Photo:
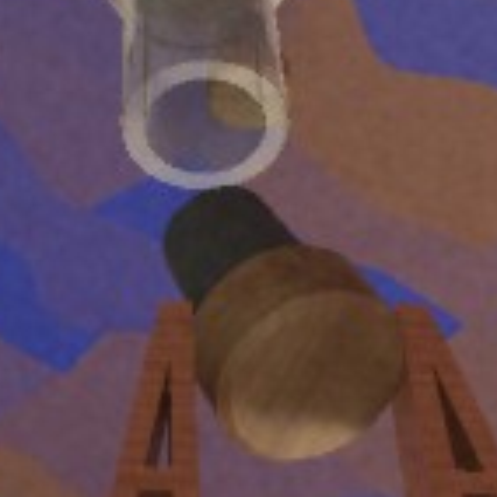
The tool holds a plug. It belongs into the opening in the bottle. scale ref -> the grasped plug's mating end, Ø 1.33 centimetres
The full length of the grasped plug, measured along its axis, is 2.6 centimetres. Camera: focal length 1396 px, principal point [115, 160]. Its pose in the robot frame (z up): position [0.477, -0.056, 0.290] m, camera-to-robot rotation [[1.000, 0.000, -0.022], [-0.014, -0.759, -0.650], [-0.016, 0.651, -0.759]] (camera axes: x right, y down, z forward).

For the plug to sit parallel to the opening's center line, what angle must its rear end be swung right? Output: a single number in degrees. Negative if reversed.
-18
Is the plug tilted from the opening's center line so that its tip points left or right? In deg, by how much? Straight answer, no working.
left, 18°
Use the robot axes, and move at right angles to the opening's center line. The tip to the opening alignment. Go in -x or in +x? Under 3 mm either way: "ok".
ok
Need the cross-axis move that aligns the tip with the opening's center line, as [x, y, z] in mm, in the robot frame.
[-0.8, -0.4, 0.0]
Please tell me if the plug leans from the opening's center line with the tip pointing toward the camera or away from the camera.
away
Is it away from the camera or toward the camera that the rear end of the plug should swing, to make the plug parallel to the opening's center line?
away
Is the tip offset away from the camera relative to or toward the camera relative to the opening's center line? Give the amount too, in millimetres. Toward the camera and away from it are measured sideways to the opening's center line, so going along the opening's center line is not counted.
0 mm
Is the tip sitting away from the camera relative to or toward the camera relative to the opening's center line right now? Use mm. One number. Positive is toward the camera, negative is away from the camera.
0
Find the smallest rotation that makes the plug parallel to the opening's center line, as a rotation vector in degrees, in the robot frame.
[11, -18, 0]
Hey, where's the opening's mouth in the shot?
[204, 127]
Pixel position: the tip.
[217, 236]
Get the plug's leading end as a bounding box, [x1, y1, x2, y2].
[163, 185, 271, 285]
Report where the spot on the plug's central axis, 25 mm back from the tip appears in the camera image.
[313, 378]
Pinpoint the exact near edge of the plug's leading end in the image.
[212, 188]
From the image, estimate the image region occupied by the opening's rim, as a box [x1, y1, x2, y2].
[143, 78, 265, 173]
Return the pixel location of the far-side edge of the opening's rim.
[207, 173]
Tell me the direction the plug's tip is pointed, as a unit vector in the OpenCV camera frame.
[-0.28, -0.46, 0.84]
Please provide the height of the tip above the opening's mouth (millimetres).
19 mm
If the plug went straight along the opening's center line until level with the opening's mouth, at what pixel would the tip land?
[211, 125]
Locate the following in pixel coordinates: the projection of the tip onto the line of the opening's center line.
[210, 239]
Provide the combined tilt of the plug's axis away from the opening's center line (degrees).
21°
